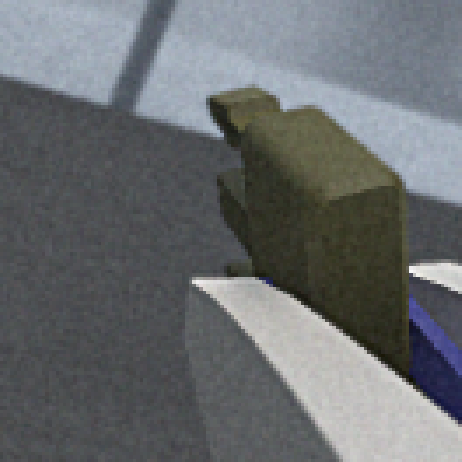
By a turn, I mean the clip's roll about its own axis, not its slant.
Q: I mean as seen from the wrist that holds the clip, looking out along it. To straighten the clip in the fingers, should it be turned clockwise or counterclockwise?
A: Clockwise
